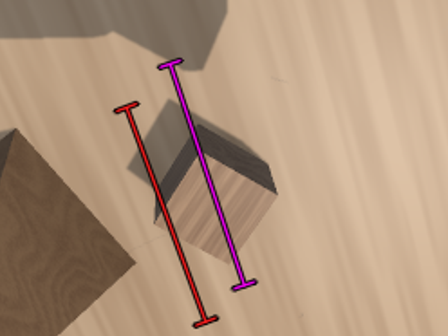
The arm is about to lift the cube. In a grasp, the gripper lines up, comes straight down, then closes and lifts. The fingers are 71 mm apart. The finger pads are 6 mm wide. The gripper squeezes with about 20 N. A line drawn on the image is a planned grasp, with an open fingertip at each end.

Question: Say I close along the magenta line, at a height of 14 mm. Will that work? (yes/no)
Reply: yes
